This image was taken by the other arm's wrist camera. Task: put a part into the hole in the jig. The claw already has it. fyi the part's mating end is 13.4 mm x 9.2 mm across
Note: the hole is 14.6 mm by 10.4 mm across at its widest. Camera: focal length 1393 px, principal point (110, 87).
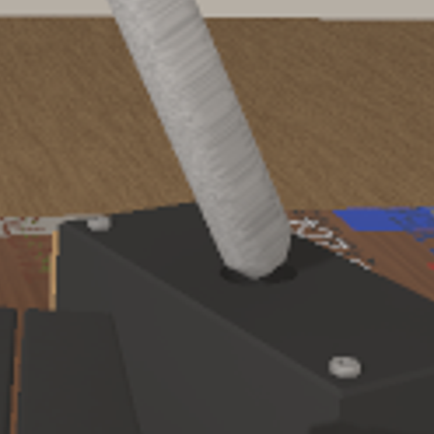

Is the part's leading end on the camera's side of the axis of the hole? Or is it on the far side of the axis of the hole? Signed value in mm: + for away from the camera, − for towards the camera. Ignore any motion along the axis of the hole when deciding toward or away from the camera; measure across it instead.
-1.3

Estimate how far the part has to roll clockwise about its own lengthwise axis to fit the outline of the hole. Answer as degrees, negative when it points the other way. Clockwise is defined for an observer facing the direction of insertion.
4

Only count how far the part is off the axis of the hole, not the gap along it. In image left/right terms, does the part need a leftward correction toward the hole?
Yes

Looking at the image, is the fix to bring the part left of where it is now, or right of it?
The fix is to bring it left.

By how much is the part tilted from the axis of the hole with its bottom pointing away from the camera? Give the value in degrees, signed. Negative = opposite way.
13

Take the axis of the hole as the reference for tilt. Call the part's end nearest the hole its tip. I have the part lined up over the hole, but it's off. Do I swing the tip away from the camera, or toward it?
Toward the camera.

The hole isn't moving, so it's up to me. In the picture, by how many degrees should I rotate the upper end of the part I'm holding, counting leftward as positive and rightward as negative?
-24°

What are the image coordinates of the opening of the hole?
(258, 272)

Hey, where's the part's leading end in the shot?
(266, 263)

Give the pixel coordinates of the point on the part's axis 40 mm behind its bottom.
(179, 65)

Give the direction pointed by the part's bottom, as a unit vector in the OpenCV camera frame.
[0.39, 0.85, 0.36]

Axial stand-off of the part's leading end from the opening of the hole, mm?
2.3 mm

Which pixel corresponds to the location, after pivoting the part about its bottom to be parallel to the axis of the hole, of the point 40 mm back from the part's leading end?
(285, 36)

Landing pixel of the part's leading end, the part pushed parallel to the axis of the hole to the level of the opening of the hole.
(265, 276)

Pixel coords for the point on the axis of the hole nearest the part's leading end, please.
(259, 260)

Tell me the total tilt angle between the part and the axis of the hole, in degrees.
27°
